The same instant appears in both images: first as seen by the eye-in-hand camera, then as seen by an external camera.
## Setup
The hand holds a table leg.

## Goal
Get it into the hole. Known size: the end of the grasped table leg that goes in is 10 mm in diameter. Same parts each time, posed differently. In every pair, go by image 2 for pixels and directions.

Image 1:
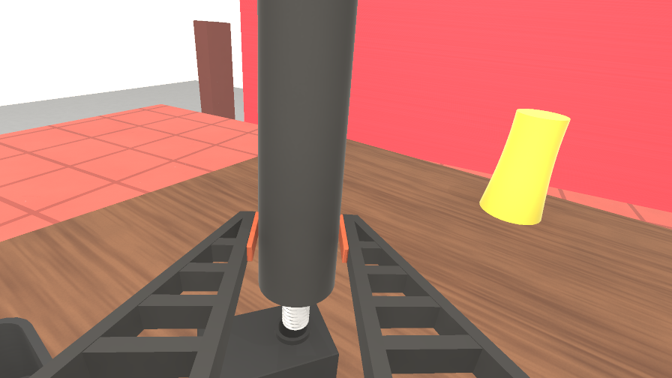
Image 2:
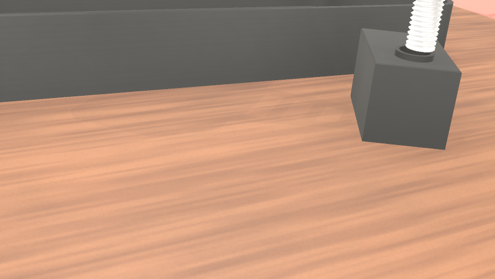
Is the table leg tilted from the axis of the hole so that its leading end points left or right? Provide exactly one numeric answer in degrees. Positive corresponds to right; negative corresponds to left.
0
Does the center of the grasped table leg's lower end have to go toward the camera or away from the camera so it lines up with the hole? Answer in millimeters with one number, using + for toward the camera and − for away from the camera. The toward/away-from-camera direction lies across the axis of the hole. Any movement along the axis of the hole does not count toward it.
-0.9
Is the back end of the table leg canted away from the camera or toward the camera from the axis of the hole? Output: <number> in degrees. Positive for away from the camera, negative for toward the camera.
0
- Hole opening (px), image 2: [415, 50]
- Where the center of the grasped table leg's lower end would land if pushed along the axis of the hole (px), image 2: [419, 52]
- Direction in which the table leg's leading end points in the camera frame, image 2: [-0.10, 0.92, 0.39]

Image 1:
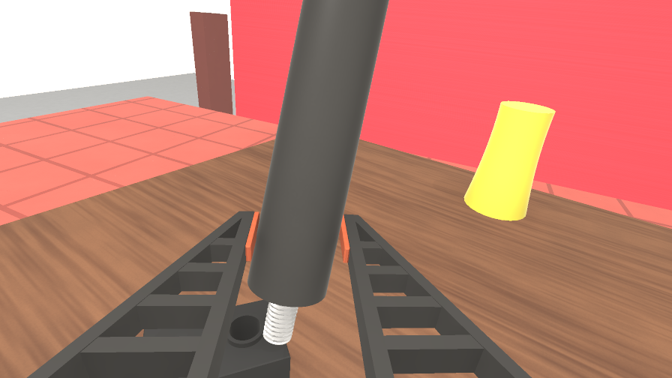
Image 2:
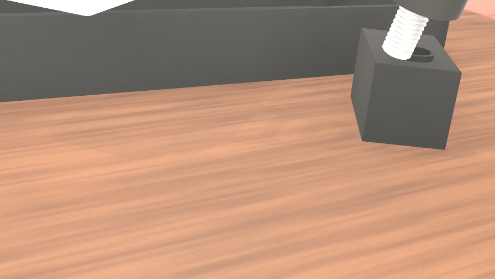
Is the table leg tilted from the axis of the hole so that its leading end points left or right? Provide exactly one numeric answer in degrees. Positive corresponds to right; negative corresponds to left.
-13
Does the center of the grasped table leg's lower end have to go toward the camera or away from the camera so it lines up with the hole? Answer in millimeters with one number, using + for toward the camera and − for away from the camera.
-10.9
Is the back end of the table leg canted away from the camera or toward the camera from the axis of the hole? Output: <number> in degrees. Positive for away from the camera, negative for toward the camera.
-11
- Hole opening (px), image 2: [415, 50]
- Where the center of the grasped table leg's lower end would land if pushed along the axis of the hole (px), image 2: [395, 56]
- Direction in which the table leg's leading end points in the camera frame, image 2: [-0.27, 0.77, 0.58]

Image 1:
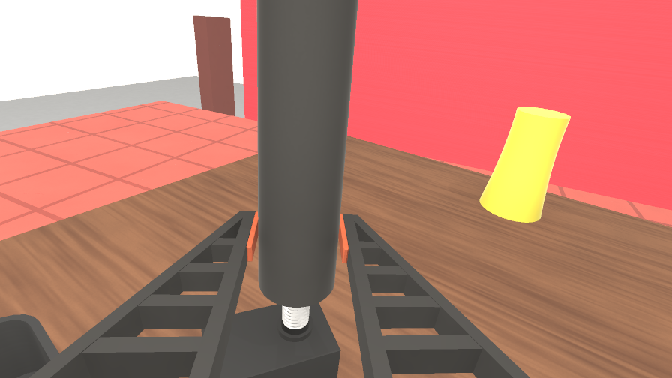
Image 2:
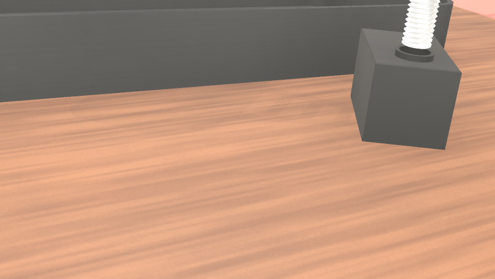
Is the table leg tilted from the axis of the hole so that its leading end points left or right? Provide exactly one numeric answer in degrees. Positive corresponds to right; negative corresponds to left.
0
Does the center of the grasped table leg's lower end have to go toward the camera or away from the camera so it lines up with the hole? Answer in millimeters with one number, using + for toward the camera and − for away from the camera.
0.0
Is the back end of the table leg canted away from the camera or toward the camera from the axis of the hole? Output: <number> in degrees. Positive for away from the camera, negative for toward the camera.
0
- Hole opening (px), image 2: [415, 50]
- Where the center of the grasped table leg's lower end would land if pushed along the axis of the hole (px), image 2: [415, 50]
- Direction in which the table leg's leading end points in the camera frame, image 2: [-0.10, 0.92, 0.39]

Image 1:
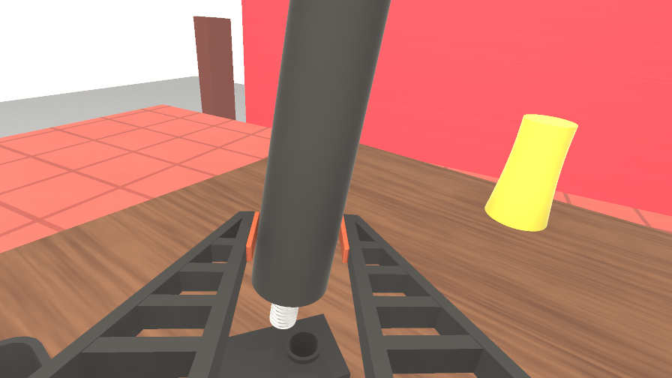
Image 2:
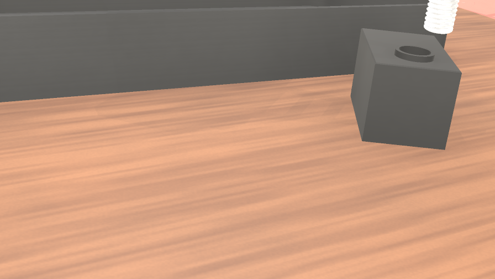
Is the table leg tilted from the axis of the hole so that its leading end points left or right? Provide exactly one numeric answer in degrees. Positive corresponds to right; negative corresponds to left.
0
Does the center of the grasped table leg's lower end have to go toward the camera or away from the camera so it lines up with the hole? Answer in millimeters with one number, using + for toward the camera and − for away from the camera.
+7.5
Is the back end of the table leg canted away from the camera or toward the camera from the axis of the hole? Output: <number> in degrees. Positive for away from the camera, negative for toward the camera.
-7
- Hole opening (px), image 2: [415, 50]
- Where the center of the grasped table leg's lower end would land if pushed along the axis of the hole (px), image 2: [434, 48]
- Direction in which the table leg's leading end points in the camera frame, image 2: [-0.06, 0.87, 0.49]

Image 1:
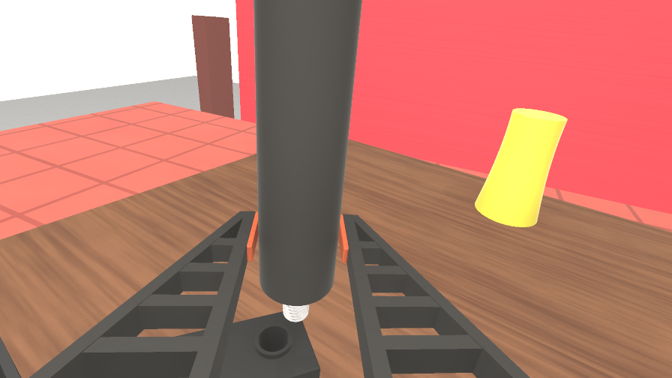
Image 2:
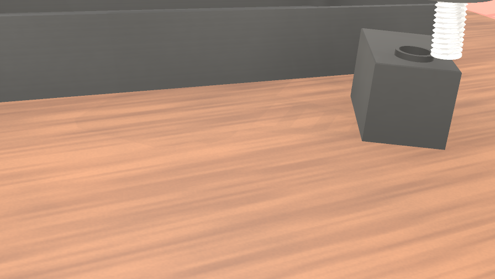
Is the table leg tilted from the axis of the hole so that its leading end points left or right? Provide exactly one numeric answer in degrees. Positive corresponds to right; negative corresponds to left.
+5
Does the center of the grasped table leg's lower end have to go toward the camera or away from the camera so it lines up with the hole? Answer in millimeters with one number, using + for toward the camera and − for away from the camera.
-8.0
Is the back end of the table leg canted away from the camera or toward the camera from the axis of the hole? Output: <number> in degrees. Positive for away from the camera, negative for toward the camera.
0
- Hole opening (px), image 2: [415, 50]
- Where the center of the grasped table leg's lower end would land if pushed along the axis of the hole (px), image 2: [444, 61]
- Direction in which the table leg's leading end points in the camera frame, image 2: [-0.01, 0.93, 0.36]

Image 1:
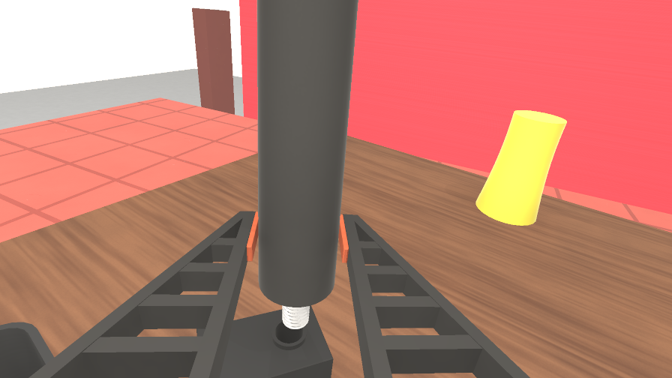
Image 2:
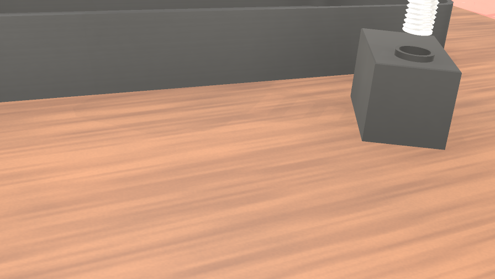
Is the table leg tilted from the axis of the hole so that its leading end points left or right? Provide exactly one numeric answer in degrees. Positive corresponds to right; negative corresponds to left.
-1
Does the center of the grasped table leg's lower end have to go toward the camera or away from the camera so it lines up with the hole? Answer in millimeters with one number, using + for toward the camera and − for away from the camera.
-2.1
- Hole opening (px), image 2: [415, 50]
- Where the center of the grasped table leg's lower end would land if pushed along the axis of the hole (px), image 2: [413, 51]
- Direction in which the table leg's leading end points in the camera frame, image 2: [-0.11, 0.91, 0.39]
